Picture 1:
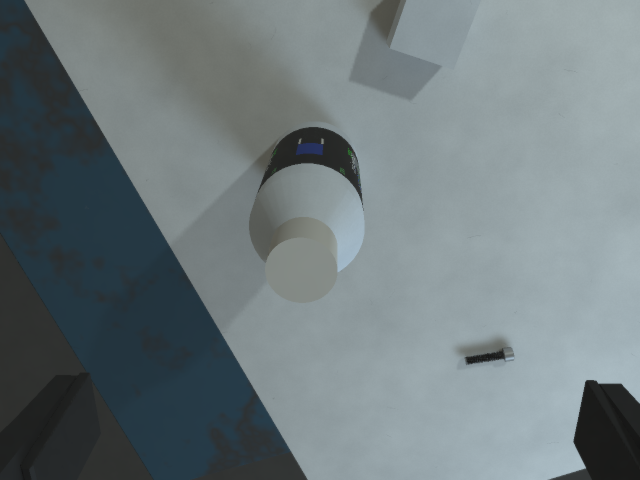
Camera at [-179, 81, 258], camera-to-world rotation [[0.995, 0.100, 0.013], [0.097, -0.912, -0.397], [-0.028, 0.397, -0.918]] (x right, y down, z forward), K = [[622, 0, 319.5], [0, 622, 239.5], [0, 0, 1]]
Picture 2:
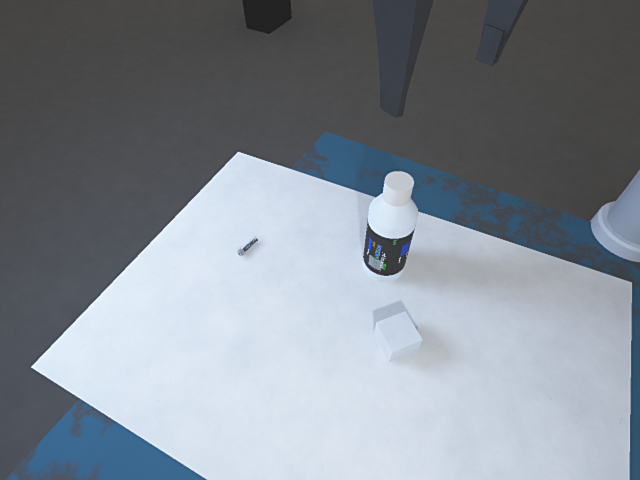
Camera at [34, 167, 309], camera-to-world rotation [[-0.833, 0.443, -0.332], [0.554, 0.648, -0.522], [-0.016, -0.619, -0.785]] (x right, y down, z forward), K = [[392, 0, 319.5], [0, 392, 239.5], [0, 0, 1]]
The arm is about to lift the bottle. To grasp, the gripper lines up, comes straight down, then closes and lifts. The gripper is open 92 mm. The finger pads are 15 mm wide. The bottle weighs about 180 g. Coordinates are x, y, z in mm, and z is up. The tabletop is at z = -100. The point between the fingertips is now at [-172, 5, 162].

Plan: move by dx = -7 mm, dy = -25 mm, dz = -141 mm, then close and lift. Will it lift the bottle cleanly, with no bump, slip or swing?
Yes.

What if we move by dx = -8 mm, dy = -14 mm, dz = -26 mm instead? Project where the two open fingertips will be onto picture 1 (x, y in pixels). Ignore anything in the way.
[104, 378] and [490, 384]

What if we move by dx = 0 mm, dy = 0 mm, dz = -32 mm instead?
[144, 317] and [530, 322]
